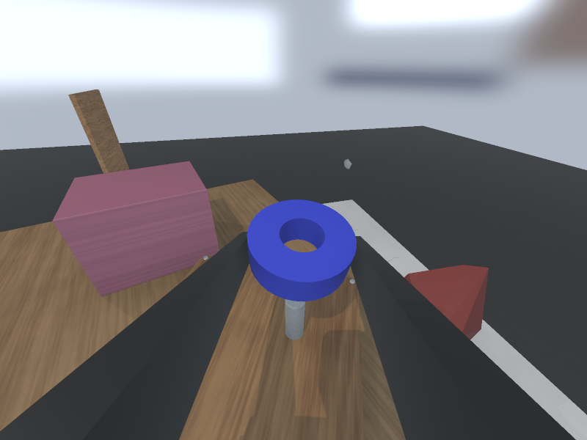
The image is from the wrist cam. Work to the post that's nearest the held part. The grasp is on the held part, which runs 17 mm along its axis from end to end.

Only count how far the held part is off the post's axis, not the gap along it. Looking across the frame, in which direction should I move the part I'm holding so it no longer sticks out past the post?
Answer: To the left.

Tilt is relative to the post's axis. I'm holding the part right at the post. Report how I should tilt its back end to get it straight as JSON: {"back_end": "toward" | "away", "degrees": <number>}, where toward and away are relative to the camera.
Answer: {"back_end": "away", "degrees": 11}

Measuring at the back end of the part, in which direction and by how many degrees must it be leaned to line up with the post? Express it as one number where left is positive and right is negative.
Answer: +4°

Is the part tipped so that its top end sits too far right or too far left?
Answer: right

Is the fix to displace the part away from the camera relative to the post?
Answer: No

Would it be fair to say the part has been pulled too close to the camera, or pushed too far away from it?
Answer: pushed
